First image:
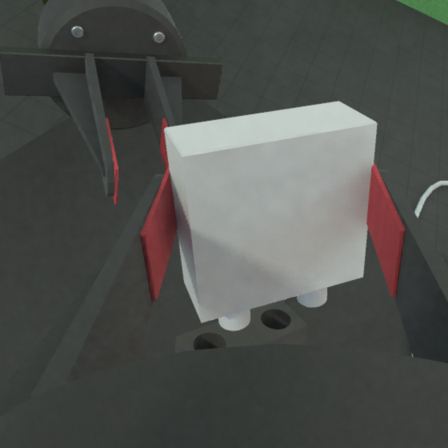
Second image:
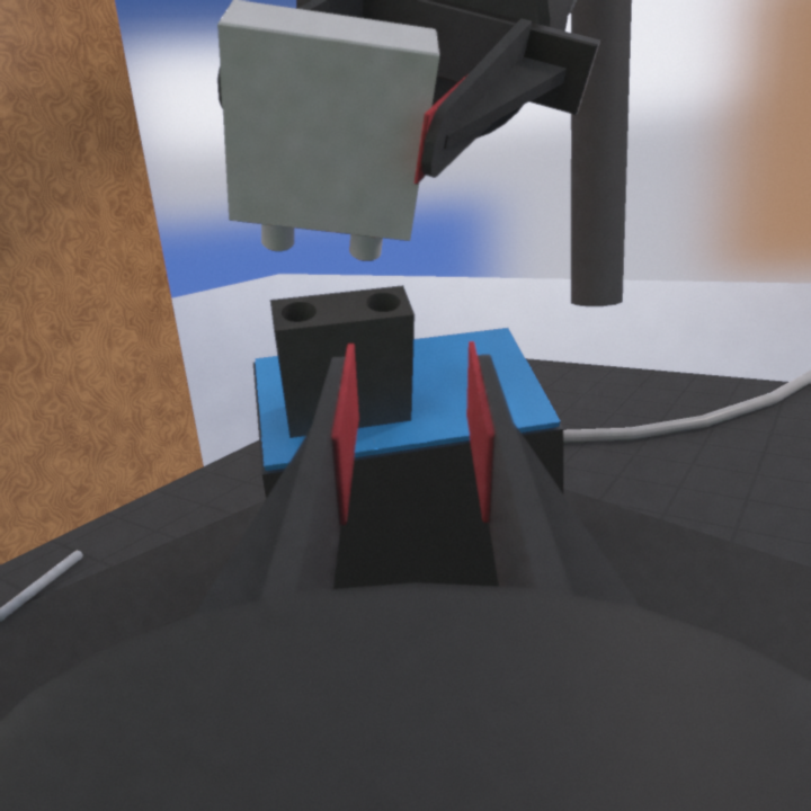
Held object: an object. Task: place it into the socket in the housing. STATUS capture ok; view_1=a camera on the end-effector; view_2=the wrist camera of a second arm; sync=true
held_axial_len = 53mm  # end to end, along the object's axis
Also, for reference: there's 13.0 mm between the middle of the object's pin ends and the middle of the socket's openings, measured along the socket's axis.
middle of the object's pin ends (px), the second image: [321, 249]
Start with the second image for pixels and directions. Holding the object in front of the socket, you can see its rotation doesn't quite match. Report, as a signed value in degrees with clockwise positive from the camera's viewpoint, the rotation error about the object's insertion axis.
+12 degrees
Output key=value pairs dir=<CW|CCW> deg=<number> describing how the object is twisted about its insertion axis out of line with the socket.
dir=CW deg=12
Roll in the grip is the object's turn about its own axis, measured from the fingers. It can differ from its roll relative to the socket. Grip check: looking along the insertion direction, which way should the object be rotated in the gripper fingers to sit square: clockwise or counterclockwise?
Clockwise
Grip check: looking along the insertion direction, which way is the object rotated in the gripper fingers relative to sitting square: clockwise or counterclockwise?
Counterclockwise
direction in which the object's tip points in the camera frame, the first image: [0.02, 0.87, 0.49]
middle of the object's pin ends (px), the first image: [274, 309]
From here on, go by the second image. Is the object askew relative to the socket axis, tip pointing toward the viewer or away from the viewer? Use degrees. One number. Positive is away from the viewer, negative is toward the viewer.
2
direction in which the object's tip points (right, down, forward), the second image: [-0.13, 0.71, 0.70]
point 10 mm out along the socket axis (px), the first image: [246, 304]
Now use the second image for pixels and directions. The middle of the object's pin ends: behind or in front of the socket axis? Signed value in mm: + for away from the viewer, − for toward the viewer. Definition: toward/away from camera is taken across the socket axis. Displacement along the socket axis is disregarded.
8
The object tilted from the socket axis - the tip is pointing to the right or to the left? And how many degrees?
left, 7°
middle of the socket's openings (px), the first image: [244, 331]
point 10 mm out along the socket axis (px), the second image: [339, 274]
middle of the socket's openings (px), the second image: [341, 306]
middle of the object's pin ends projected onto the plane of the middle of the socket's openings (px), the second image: [325, 291]
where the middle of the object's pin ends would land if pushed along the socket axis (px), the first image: [269, 345]
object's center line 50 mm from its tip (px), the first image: [270, 137]
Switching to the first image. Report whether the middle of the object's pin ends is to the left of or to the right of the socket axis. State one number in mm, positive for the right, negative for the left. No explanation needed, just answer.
8
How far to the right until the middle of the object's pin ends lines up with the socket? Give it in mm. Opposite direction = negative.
-8
